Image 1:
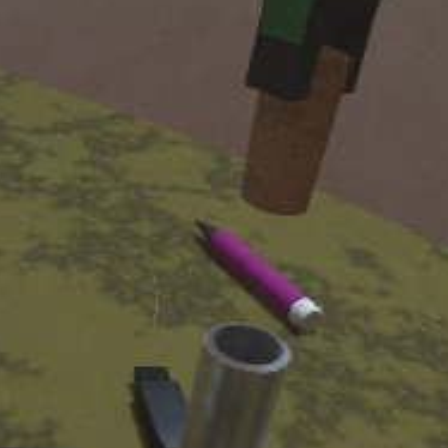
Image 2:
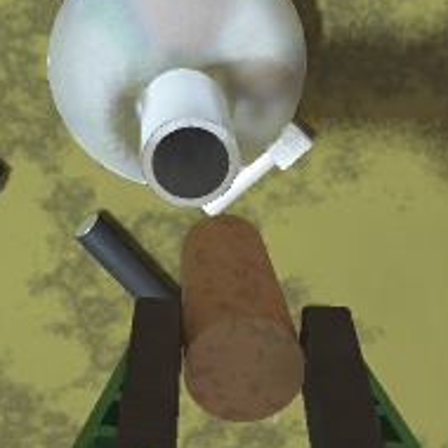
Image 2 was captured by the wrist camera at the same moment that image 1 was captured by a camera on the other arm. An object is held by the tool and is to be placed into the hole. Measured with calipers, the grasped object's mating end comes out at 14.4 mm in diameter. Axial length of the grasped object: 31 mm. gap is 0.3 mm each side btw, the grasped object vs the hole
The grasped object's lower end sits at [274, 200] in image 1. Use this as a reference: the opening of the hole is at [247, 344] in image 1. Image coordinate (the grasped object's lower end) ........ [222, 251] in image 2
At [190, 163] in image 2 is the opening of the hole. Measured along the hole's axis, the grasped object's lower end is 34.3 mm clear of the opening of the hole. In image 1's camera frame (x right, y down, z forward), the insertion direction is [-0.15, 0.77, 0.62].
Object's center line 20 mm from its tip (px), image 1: [297, 103]
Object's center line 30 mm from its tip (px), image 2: [243, 367]
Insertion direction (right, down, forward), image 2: [0.00, -0.29, 0.96]
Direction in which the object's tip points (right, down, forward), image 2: [0.00, -0.29, 0.96]
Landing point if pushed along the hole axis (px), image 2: [207, 166]
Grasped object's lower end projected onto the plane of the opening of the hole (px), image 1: [237, 349]

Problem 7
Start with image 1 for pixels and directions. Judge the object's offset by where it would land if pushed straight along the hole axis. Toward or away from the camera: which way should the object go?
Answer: Away from the camera

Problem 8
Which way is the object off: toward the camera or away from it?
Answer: Toward the camera, 2.8 mm.

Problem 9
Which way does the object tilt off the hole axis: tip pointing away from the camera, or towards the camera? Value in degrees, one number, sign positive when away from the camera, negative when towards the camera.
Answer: 0

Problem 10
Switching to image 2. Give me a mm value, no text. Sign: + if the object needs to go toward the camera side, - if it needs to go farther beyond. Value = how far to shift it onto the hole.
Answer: 1.2

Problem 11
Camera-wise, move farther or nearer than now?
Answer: Nearer
